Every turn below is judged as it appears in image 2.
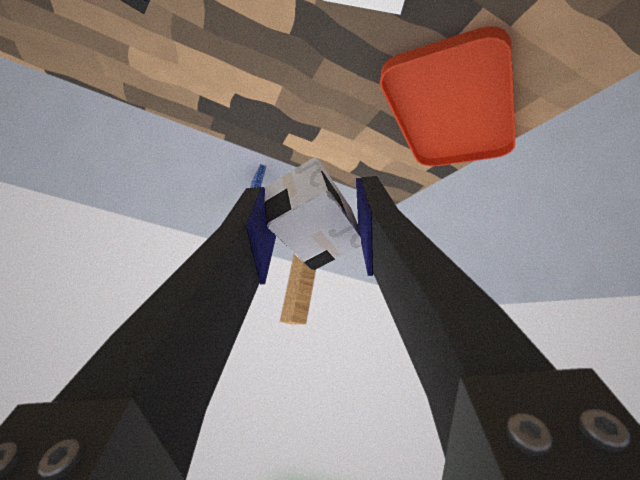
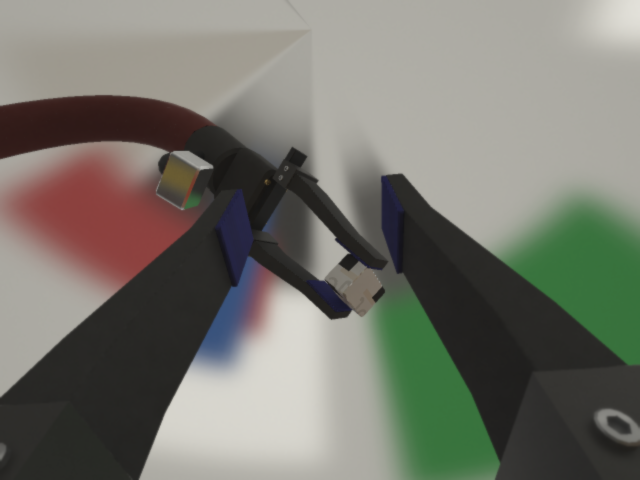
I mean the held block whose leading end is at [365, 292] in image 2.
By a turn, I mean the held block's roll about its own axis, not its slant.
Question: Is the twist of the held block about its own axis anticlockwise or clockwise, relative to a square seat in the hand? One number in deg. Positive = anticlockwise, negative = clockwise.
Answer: -23

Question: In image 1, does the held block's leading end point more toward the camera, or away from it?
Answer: Away

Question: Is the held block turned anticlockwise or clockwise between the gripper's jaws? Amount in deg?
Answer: Clockwise, 23°
